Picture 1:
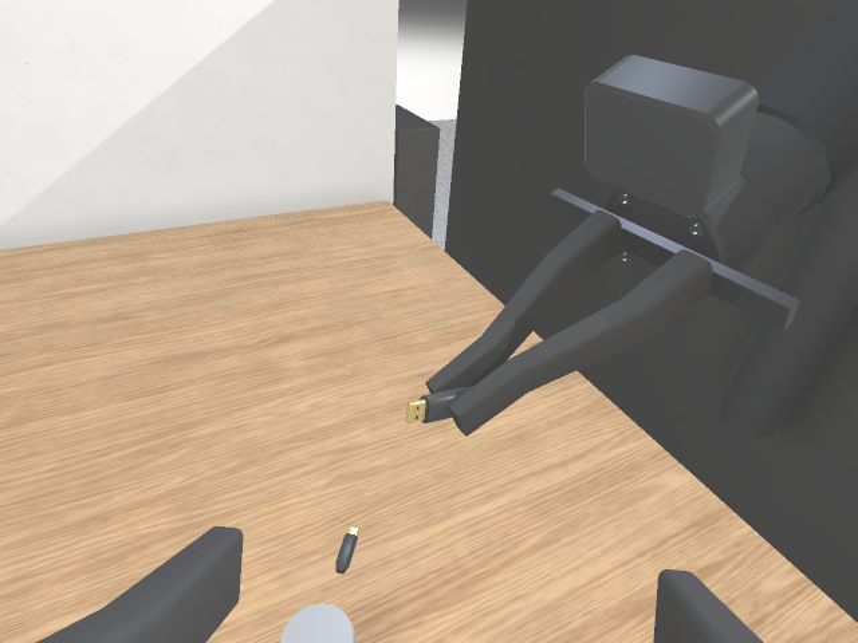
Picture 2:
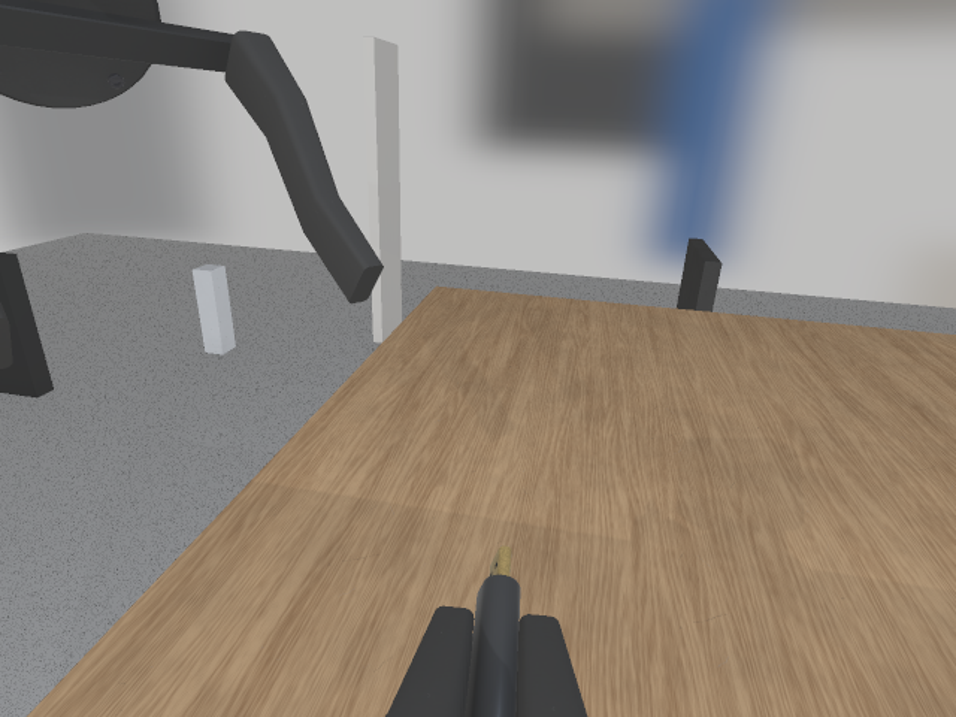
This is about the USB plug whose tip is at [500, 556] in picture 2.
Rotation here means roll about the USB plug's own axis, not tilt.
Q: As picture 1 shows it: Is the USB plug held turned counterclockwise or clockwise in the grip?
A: Counterclockwise
